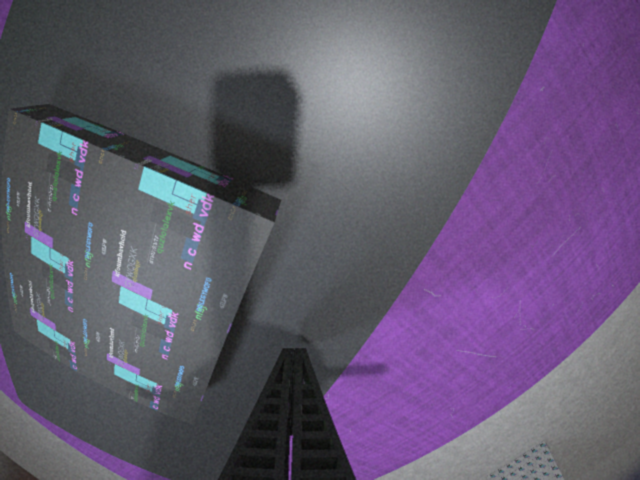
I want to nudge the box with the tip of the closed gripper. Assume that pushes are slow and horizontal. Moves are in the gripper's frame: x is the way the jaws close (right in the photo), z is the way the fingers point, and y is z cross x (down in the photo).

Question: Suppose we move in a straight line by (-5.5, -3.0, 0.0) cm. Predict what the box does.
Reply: It slides along with almost no turn.

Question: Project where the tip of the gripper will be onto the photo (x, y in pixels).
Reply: (174, 305)
